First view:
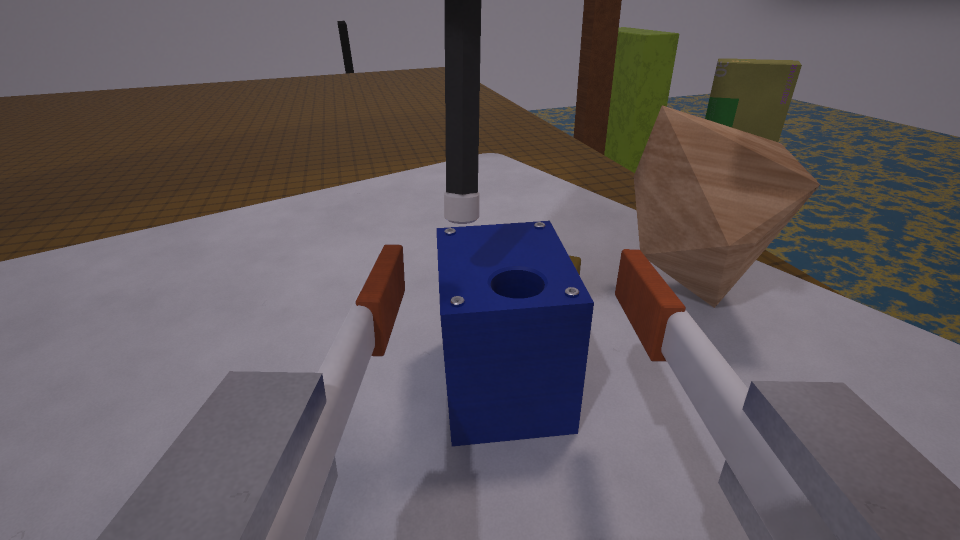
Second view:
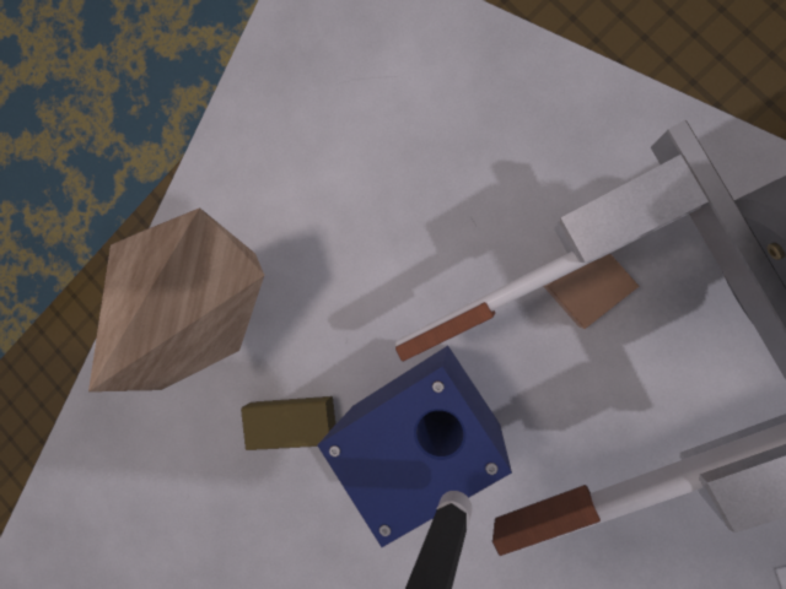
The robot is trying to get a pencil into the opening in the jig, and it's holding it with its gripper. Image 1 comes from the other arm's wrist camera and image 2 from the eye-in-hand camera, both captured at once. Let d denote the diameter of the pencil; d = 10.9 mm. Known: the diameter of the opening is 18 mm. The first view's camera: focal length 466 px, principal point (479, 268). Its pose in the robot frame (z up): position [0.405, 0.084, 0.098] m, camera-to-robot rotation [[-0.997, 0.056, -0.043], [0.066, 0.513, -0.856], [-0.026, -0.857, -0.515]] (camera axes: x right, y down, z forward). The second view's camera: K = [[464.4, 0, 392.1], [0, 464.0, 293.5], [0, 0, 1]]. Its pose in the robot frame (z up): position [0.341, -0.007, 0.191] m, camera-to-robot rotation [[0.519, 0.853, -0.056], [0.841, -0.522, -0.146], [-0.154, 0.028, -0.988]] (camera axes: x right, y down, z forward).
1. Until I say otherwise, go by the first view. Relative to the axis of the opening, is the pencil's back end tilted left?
no
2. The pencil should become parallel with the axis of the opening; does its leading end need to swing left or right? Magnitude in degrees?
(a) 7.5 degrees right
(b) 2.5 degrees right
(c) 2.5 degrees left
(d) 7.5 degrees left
b
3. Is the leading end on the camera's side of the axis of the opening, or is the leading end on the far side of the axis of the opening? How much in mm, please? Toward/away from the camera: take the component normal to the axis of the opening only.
far side, 1.4 mm
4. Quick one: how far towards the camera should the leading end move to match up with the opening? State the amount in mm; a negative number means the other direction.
1.4
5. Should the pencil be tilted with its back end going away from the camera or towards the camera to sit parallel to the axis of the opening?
towards
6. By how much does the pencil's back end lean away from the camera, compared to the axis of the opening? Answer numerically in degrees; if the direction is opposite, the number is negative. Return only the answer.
7.7
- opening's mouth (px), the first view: (517, 281)
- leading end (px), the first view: (461, 219)
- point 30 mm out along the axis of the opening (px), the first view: (519, 196)
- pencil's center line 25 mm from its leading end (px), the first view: (462, 136)
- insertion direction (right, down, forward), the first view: [0.03, 0.86, 0.52]
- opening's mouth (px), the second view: (439, 434)
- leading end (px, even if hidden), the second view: (456, 505)
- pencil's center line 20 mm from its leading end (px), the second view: (445, 538)
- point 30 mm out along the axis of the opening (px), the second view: (434, 465)
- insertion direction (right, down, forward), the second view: [0.15, -0.03, 0.99]
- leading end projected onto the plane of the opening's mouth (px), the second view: (457, 477)
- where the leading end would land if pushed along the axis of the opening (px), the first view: (464, 280)
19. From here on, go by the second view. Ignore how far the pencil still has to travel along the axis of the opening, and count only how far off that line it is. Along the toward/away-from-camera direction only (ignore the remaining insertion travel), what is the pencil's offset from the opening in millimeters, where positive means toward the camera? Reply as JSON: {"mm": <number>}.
{"mm": -15.7}
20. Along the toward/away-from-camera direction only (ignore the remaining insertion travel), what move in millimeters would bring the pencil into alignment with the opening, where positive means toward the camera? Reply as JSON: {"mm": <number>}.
{"mm": 15.7}
